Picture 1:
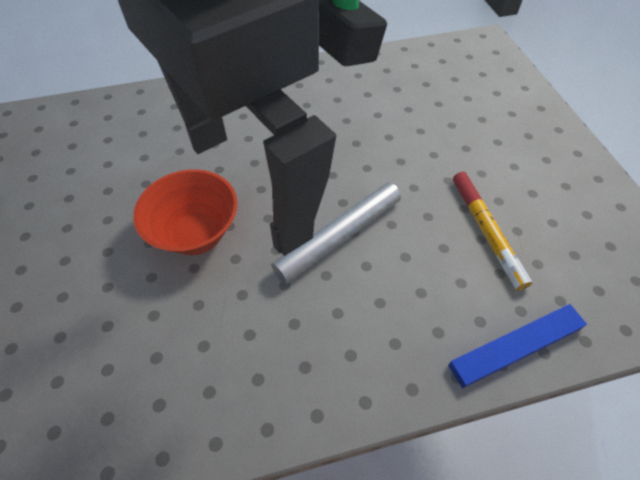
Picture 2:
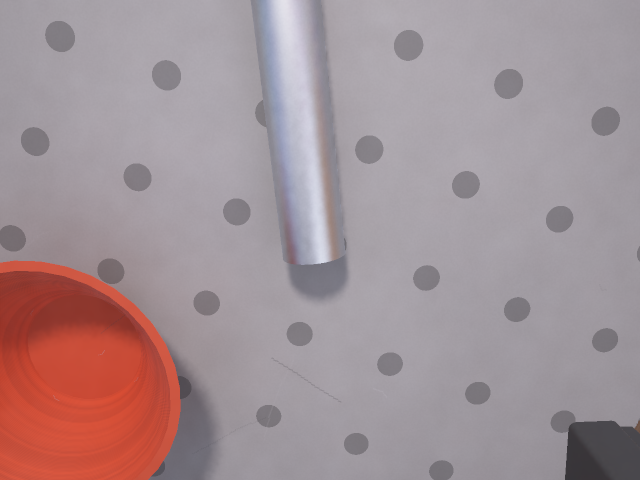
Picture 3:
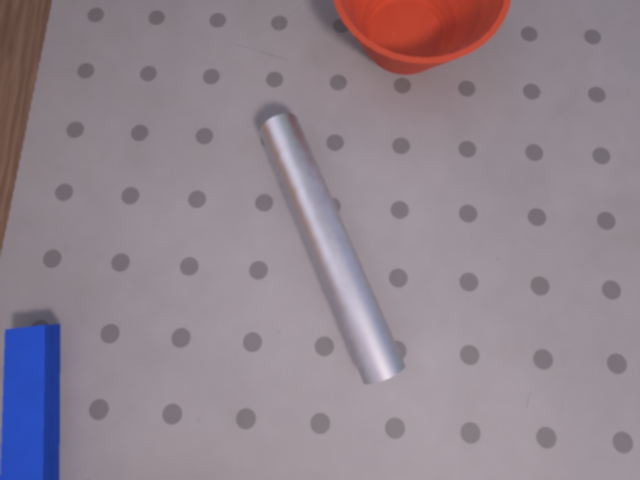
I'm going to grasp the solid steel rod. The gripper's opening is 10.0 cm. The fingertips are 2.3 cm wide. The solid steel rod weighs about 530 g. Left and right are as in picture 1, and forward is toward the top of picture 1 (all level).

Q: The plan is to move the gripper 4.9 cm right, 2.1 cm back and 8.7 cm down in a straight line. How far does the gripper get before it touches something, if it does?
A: All the way
